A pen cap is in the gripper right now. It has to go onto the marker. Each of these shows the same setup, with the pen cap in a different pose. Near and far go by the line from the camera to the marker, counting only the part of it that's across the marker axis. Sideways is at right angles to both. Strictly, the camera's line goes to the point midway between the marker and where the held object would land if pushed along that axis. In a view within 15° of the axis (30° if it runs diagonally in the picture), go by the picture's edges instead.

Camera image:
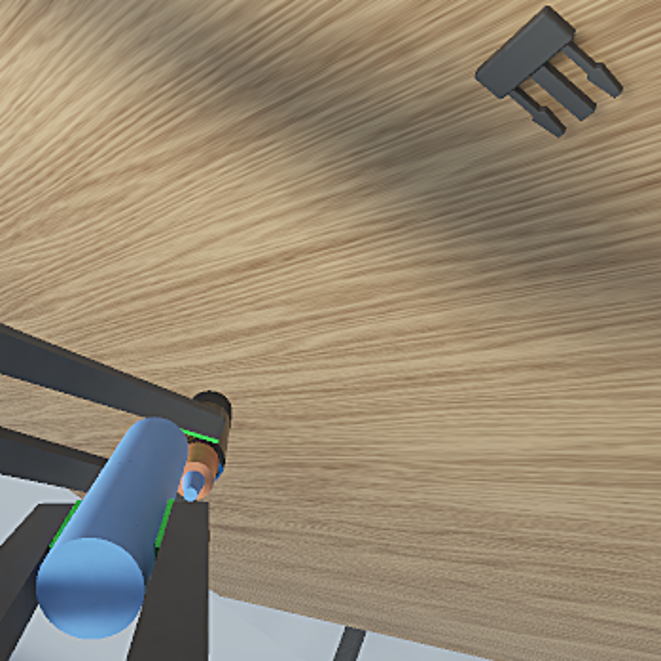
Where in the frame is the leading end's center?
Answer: [155, 449]
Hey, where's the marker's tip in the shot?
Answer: [190, 494]

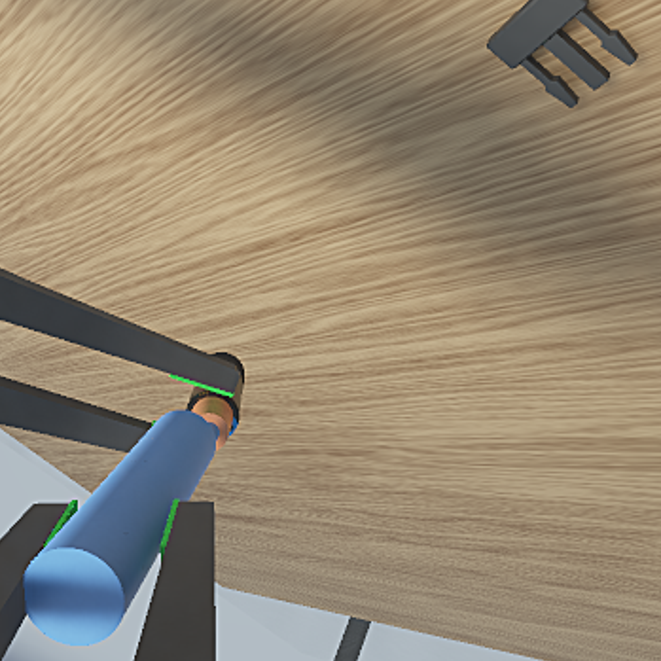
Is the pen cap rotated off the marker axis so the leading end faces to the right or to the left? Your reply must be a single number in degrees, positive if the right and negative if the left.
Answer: 7
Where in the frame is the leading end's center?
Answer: [183, 441]
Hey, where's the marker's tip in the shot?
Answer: [205, 444]

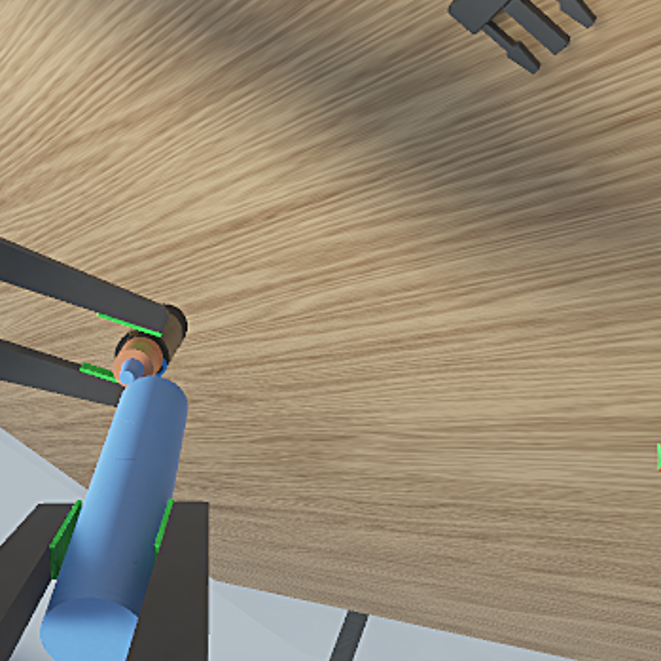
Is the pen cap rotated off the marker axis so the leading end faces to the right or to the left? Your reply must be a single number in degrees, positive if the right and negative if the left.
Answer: -7
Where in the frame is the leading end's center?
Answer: [154, 405]
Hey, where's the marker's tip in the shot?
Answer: [126, 378]

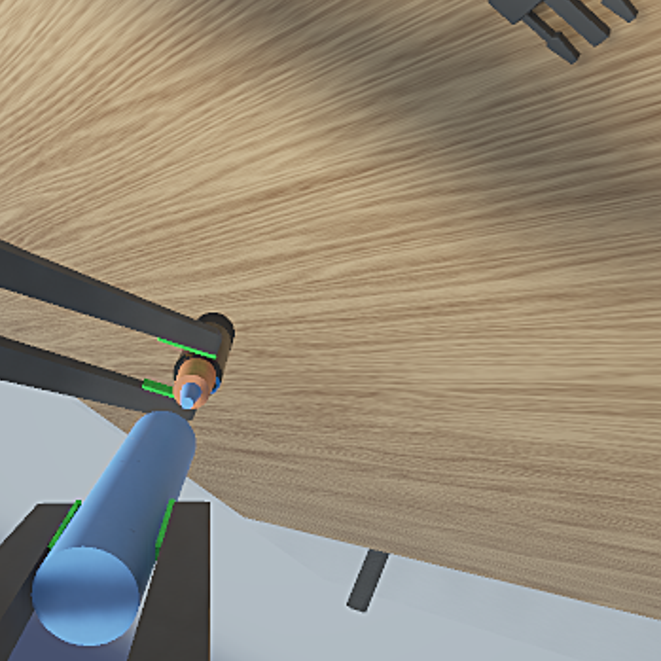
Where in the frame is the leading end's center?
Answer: [163, 442]
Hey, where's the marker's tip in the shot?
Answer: [186, 403]

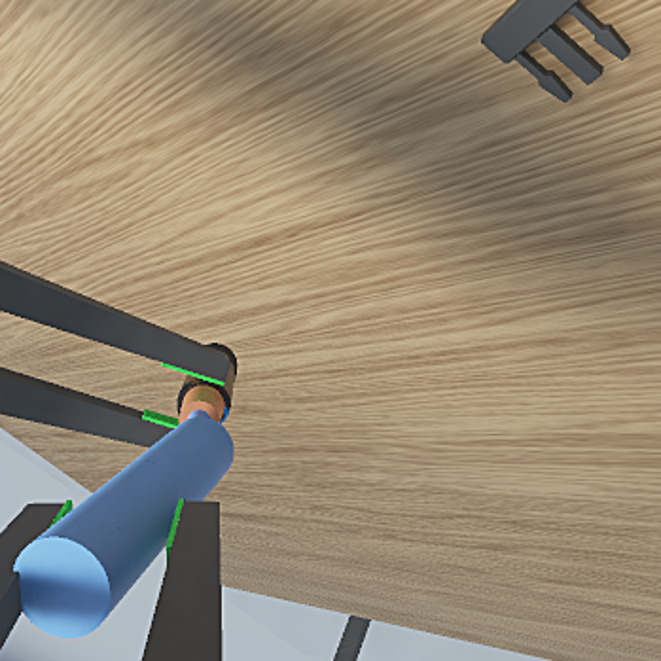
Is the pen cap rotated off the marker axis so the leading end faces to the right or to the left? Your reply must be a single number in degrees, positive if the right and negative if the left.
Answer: 13
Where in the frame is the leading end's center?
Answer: [202, 448]
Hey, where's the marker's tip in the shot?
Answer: [196, 431]

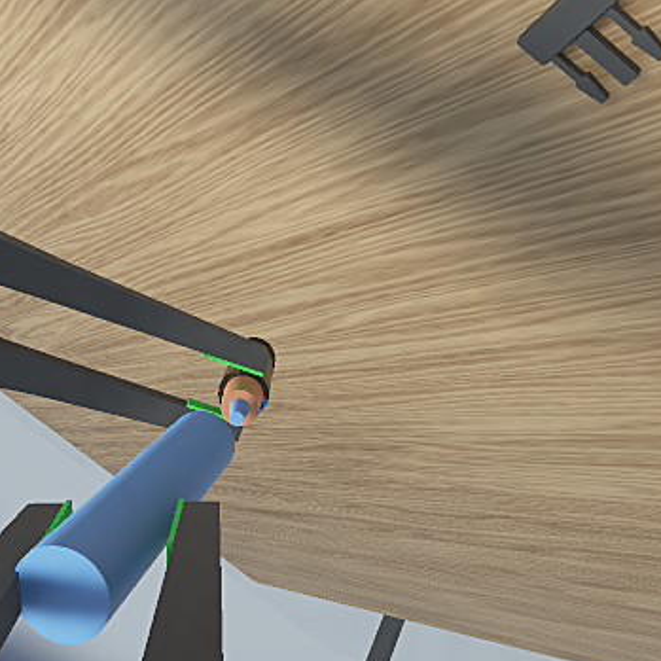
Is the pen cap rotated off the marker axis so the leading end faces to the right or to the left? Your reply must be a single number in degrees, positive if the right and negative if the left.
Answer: 10
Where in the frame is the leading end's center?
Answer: [203, 442]
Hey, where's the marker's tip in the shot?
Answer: [236, 418]

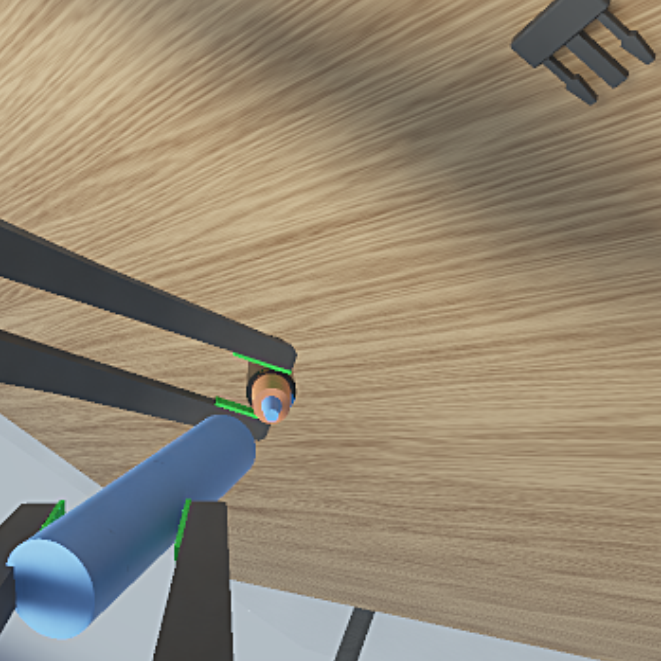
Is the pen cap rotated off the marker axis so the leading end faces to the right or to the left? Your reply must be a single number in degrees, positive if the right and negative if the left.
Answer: 20
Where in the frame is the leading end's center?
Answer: [225, 446]
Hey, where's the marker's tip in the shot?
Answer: [271, 415]

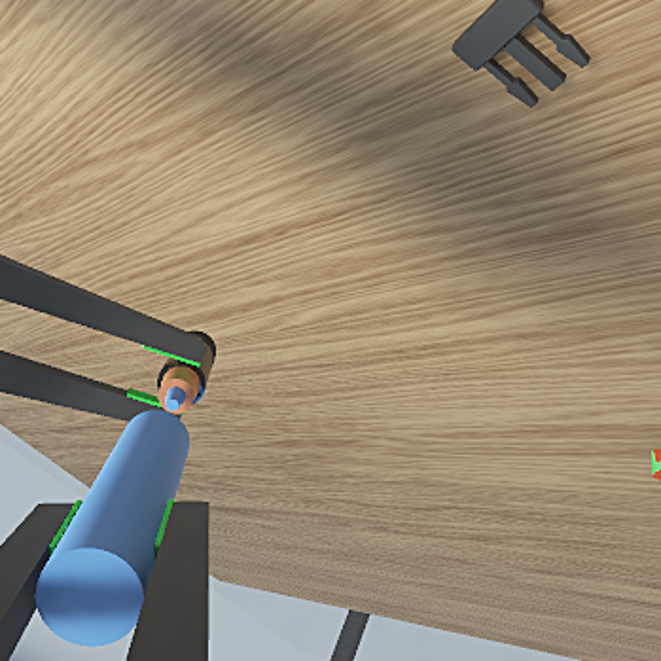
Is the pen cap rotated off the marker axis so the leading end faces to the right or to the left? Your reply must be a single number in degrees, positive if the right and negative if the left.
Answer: 0
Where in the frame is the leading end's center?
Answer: [156, 441]
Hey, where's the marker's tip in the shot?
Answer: [172, 405]
